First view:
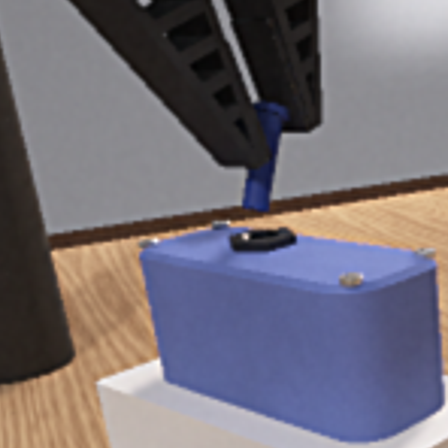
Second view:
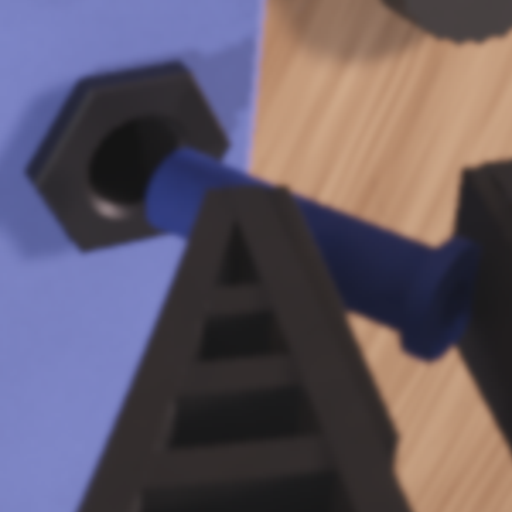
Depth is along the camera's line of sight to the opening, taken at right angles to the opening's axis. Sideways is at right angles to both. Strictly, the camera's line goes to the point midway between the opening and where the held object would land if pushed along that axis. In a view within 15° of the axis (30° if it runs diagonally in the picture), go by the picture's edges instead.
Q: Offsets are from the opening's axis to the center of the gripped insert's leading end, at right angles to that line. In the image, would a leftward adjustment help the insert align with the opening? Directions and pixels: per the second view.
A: Yes
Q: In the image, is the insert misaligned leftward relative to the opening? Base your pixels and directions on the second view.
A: No
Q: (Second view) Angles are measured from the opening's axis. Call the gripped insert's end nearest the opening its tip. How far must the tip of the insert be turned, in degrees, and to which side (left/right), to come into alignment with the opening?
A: 18 degrees, right
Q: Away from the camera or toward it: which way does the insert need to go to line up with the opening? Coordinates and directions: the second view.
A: away
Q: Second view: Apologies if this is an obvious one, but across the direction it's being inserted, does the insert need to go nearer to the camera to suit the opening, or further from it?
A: further
